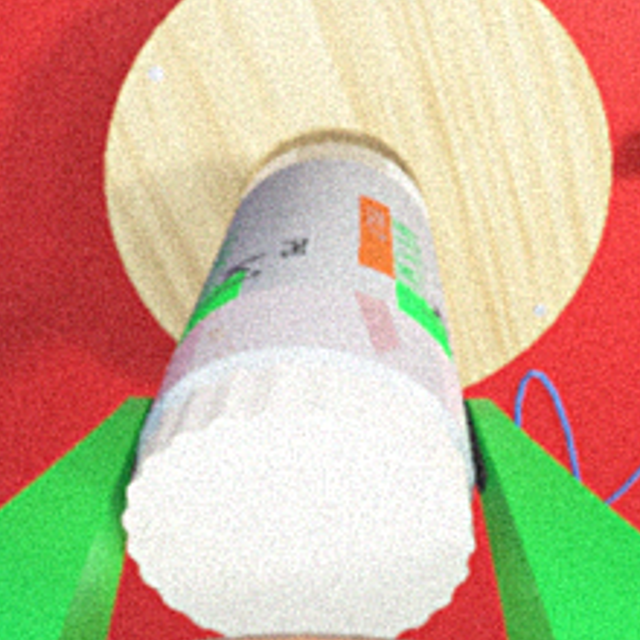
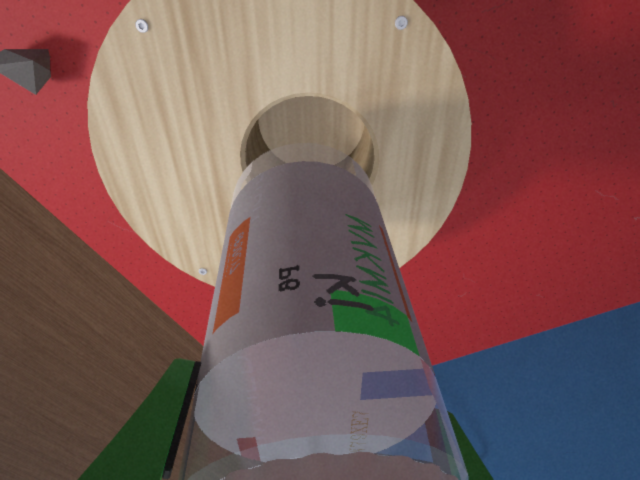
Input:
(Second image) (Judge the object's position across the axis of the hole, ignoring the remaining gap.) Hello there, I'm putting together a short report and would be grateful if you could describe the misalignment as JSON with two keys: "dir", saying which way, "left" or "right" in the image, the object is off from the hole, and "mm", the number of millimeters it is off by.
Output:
{"dir": "left", "mm": 2}

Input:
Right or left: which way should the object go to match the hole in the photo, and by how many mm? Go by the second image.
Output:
Right, 2 mm

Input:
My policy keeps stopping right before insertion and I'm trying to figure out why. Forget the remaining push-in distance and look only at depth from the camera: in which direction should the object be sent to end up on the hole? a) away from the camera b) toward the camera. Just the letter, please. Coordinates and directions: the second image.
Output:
b

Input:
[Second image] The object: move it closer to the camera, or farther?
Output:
Closer

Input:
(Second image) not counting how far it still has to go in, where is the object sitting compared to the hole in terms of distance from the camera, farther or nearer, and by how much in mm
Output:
farther, 6 mm

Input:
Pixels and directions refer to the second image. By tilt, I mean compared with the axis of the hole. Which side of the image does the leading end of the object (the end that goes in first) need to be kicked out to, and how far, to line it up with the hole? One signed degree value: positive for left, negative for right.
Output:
-4°

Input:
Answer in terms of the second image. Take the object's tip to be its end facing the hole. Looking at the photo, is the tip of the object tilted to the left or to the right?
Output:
To the left.
